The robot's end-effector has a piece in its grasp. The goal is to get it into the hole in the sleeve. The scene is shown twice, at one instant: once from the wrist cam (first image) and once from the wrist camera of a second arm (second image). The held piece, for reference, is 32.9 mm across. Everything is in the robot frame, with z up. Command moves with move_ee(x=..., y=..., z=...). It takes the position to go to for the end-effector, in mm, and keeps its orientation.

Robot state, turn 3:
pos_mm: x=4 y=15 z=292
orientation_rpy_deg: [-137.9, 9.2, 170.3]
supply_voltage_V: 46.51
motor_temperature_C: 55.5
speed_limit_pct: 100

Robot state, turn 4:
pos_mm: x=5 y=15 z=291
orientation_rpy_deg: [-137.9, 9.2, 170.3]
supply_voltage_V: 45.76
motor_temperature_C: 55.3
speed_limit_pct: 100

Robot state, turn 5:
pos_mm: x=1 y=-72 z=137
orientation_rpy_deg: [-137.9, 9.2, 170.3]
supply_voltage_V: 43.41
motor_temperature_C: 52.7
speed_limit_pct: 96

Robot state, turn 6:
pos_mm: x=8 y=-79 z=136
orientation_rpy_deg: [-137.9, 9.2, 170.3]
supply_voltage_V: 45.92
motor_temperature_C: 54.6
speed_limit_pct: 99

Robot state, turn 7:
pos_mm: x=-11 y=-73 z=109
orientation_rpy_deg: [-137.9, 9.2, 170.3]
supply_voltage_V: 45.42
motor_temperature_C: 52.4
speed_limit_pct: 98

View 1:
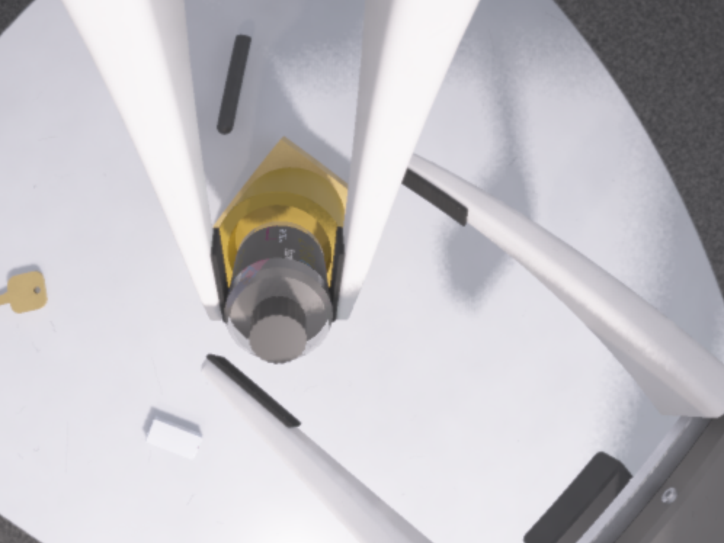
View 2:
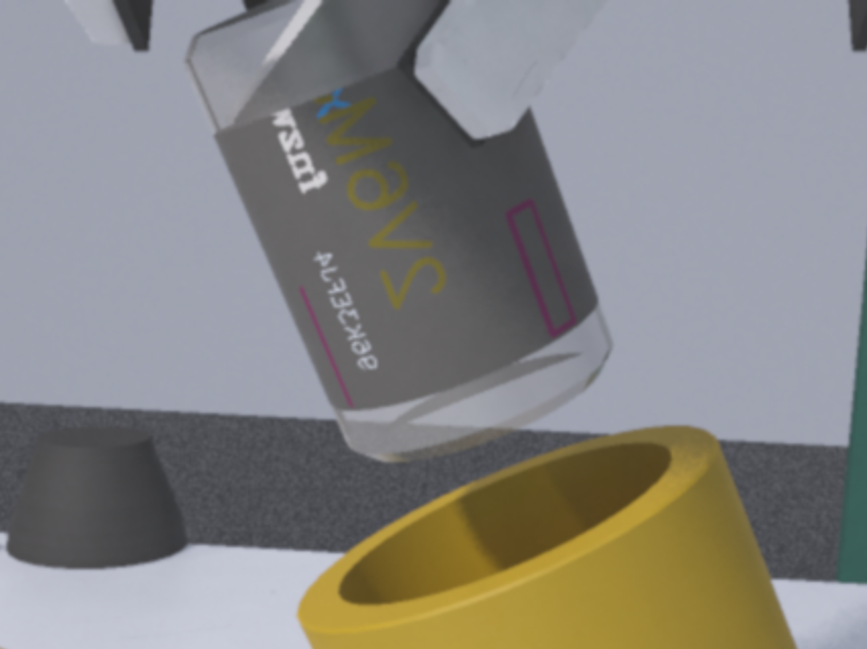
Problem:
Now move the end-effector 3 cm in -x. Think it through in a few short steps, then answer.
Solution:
Now at x=-11 y=-73 z=109
Move by x=-30 y=0 z=0
x: -11 - 30 = -41
y: -73 + 0 = -73
z: 109 + 0 = 109
Answer: move_ee(x=-41, y=-73, z=109)
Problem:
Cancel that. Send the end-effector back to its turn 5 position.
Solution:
move_ee(x=1, y=-72, z=137)
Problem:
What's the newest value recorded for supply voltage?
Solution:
45.42 V
